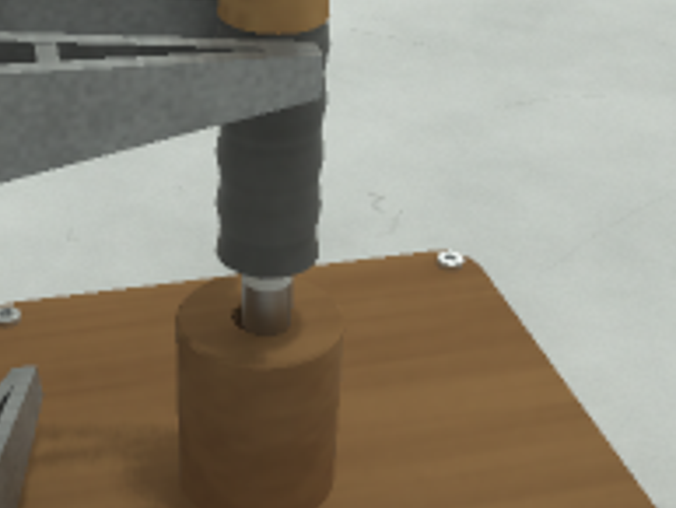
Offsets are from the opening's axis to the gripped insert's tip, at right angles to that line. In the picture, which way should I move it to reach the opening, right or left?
left

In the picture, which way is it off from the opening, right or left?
right

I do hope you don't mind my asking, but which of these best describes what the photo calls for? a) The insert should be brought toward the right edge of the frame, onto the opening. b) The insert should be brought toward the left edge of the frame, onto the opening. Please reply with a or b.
b

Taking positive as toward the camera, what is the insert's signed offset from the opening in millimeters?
+1.7 mm

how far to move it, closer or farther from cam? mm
farther, 1.7 mm

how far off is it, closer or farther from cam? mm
closer, 1.7 mm
